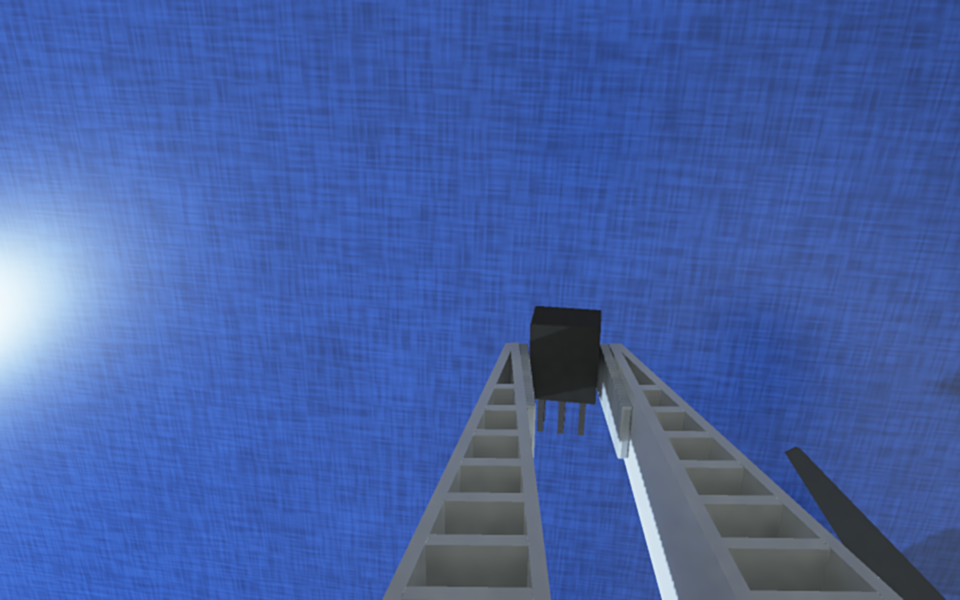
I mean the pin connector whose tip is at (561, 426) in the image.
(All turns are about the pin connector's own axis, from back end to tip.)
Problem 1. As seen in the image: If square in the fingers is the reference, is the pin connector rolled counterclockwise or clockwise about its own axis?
clockwise
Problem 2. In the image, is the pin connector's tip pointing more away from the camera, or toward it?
away
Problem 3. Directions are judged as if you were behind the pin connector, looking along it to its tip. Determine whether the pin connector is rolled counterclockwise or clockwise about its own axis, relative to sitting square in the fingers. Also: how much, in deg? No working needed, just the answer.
clockwise, 9 deg
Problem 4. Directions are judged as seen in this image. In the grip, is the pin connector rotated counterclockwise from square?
no
